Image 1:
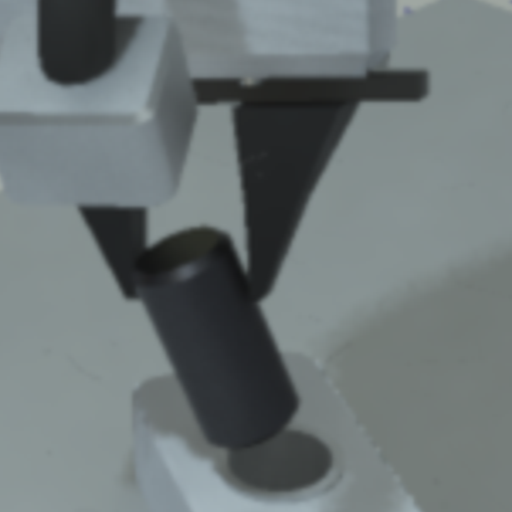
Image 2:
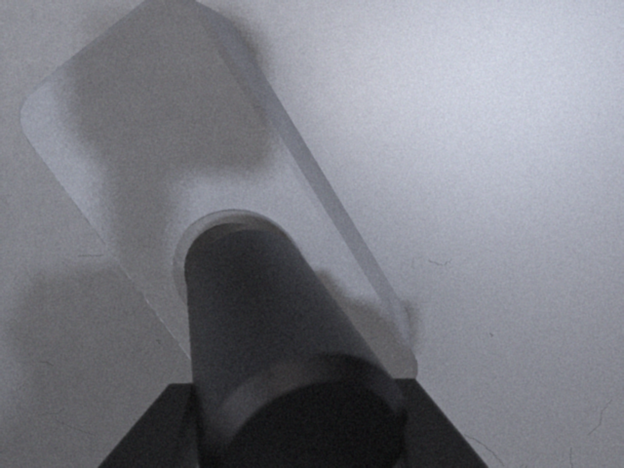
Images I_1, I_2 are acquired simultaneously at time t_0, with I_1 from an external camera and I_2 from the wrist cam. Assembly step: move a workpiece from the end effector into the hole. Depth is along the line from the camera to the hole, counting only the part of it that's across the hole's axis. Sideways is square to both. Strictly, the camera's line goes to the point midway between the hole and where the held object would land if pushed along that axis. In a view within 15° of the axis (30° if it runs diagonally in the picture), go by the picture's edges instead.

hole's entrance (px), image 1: (280,459)
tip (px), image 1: (254,423)
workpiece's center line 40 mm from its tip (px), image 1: (189,276)
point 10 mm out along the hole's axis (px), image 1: (280,424)
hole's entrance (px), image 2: (237,275)
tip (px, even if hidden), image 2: (248,283)
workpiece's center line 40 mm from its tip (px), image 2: (298,419)
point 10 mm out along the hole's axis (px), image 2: (225,294)
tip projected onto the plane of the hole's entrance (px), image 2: (260,262)
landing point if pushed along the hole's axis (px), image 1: (254,465)

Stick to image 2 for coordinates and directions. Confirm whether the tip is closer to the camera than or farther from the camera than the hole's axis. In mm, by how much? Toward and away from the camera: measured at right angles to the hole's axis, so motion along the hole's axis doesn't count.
closer, 5.8 mm

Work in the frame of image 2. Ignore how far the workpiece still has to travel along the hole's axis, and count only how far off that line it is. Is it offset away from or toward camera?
Toward

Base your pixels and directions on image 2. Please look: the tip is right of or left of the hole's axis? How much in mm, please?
right, 2.8 mm

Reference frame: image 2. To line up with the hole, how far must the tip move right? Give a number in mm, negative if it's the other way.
-2.8

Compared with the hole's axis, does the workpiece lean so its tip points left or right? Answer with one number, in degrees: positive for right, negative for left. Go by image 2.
-18.9

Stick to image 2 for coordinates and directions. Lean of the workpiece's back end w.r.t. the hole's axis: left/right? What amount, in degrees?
right, 18.9°
